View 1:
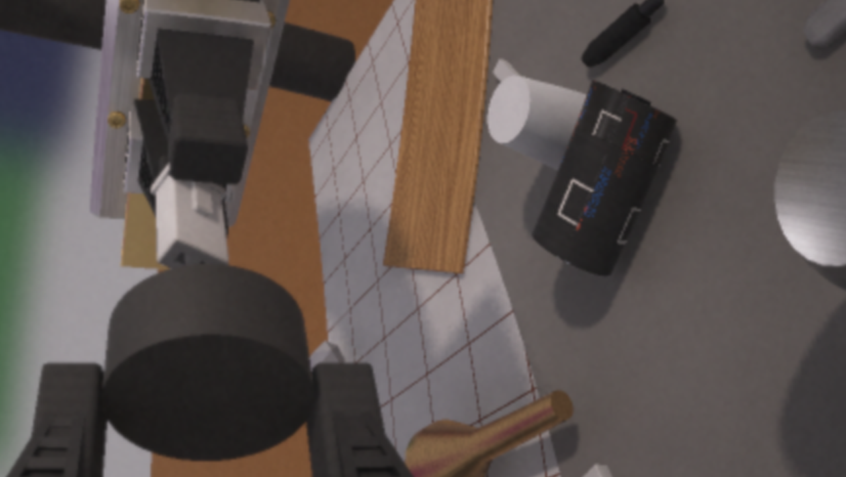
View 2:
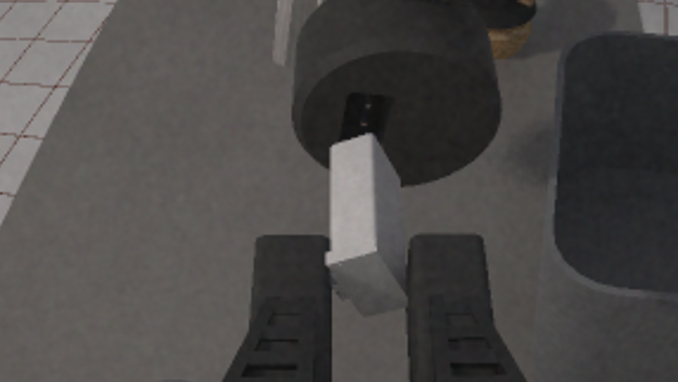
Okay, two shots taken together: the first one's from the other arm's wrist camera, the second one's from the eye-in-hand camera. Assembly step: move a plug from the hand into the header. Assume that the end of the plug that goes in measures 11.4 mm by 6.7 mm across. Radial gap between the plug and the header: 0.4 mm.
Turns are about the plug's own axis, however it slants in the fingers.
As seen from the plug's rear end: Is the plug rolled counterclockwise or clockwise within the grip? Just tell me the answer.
Counterclockwise

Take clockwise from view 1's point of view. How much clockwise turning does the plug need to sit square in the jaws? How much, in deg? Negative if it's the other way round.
-24.0

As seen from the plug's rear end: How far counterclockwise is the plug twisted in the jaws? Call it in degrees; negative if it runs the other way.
+24.0

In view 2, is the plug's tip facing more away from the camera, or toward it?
Away

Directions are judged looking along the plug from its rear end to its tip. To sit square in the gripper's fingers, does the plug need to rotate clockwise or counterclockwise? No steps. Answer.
Clockwise
